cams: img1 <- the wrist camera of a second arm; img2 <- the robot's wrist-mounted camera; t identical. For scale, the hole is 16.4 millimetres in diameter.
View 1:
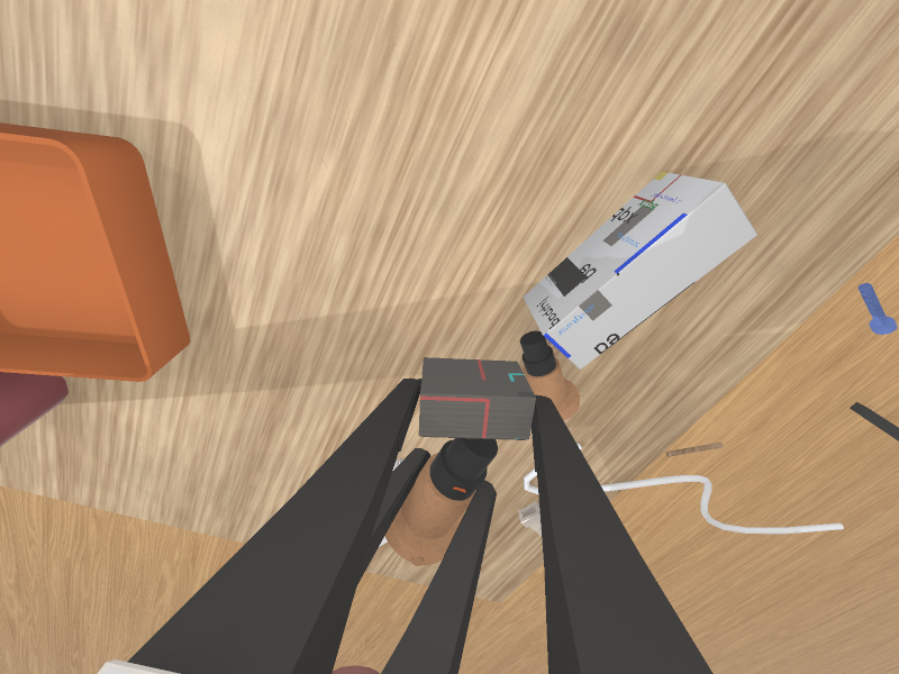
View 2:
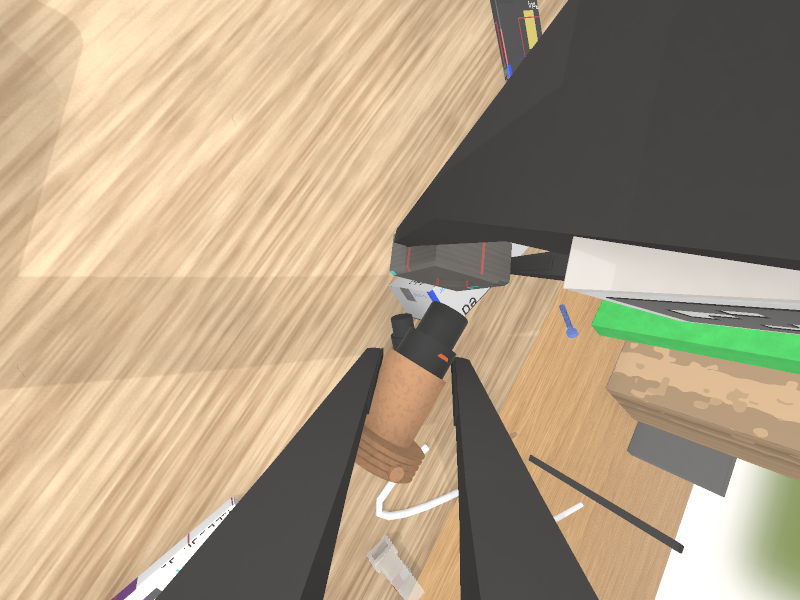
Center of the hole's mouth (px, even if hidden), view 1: (478, 415)
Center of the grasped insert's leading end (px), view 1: (479, 440)
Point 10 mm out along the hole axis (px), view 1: (476, 439)
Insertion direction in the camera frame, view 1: [0.06, -0.94, -0.33]
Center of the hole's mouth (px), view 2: (451, 282)
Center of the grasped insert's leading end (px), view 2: (450, 311)
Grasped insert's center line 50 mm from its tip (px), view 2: (380, 430)
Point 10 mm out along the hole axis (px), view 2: (448, 308)
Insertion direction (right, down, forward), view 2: [0.11, -0.98, 0.14]
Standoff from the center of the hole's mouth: 10.7 mm
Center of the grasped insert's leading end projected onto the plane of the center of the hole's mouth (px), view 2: (452, 283)
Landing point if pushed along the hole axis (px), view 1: (482, 414)
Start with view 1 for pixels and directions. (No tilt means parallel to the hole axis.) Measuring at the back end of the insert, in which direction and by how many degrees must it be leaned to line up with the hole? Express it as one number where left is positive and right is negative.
-23°
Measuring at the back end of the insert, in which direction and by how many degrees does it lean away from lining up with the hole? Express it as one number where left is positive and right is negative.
+23°
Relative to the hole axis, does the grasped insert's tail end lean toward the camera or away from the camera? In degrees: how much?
Away, 10 degrees
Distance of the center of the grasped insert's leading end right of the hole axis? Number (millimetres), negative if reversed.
1.4
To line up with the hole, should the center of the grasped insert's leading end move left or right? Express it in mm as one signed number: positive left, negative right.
1.4
